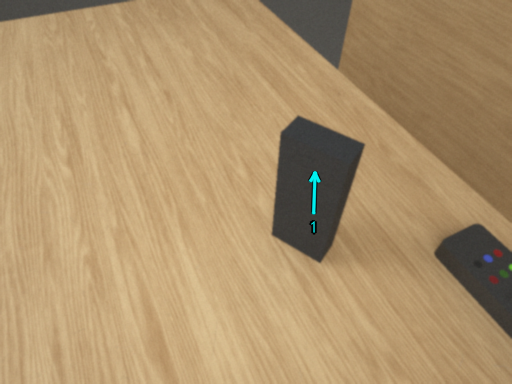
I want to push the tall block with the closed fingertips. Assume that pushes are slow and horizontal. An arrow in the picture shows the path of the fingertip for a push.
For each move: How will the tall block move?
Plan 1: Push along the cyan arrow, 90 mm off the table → It starts to tip over.
